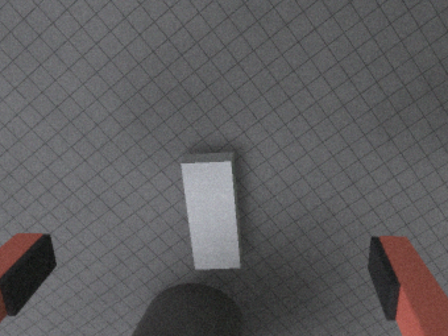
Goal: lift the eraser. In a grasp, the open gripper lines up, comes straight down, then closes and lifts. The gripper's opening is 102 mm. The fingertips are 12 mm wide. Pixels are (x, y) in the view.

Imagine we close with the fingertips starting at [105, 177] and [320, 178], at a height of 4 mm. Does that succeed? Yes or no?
Yes
